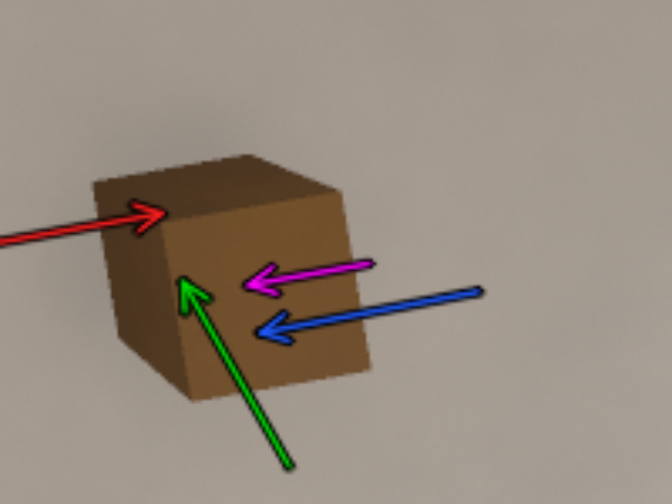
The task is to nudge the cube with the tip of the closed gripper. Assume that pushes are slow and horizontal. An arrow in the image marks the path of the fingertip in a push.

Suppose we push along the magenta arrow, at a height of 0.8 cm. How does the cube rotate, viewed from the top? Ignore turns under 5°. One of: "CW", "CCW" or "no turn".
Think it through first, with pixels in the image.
The push goes from (369, 263) to (248, 285).
In the image, it goes mostly left.
The center of mass is at (222, 269). Projected to the push's height, it's at (200, 256).
The push's line passes below the center of mass.
Pushing left, below the center of mass, turns it clockwise.
Answer: CW
